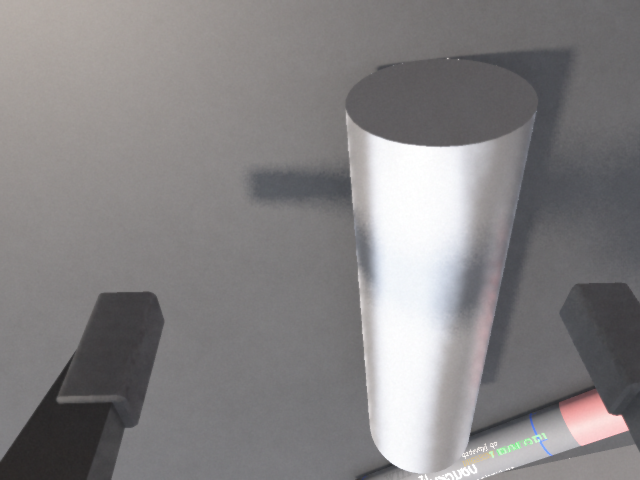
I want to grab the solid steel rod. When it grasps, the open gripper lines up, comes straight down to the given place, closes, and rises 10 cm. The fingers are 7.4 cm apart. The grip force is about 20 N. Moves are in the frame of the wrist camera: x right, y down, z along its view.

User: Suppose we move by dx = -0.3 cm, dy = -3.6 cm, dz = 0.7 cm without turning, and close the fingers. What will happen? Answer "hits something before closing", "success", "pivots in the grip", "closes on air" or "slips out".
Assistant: pivots in the grip

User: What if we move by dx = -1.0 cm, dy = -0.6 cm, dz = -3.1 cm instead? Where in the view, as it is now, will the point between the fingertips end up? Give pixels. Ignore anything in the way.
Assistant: (301, 282)

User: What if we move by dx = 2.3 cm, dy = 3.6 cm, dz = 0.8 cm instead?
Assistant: (478, 477)
